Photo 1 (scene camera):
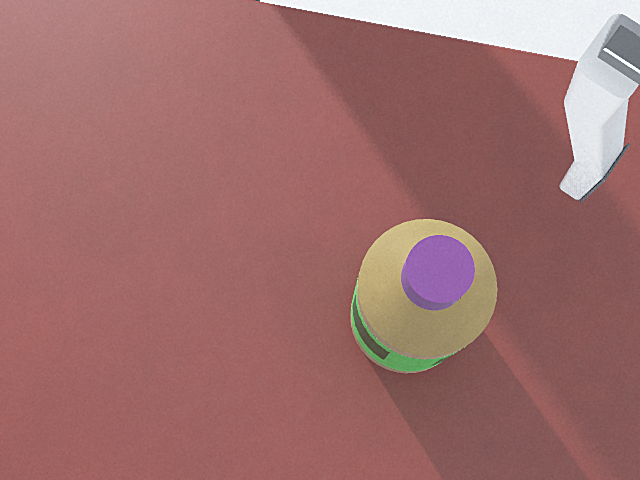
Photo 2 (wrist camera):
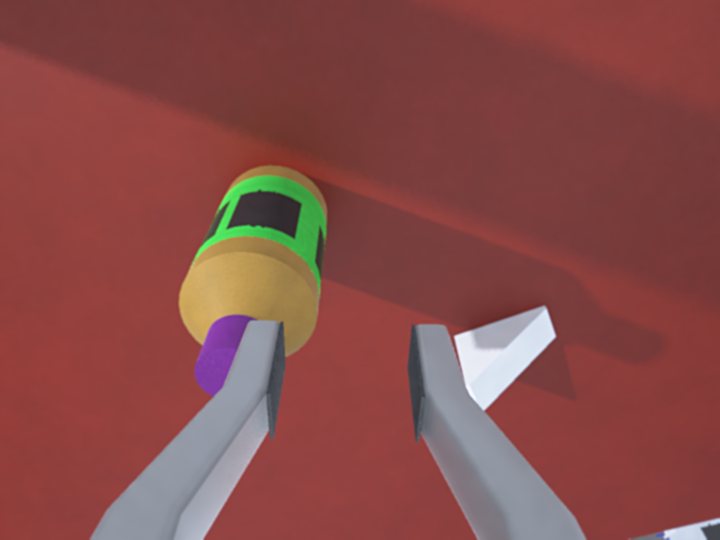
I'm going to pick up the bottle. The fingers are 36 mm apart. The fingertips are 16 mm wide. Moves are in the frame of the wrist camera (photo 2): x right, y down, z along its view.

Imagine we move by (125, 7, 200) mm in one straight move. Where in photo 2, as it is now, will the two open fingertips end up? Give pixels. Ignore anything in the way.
(519, 313) and (574, 314)

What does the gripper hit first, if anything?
Nothing
